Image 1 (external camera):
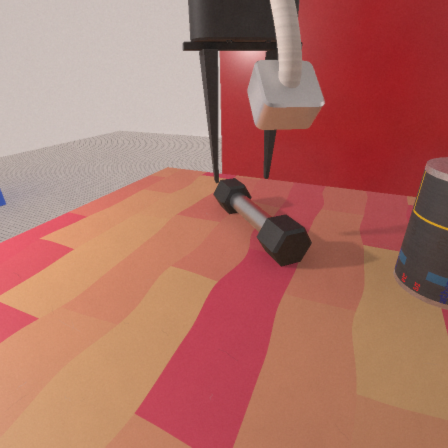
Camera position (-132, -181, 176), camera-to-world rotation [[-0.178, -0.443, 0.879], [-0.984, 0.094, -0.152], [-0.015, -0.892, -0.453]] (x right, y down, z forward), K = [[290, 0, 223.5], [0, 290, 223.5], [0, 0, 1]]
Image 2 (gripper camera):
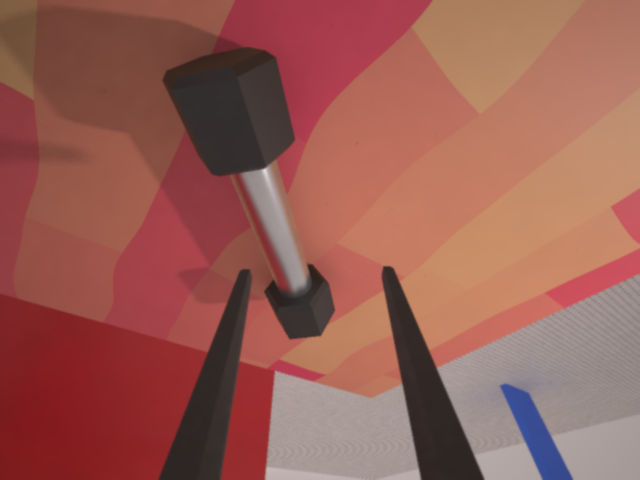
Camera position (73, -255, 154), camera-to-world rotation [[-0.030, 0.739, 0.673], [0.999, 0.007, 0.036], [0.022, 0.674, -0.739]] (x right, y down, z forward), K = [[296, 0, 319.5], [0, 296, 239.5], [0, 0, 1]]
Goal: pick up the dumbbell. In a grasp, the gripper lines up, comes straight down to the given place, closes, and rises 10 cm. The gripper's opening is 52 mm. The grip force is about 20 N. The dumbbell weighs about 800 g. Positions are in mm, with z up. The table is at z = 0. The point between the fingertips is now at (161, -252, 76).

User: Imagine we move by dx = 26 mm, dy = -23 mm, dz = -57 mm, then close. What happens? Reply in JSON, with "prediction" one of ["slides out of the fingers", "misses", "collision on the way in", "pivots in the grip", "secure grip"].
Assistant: {"prediction": "secure grip"}
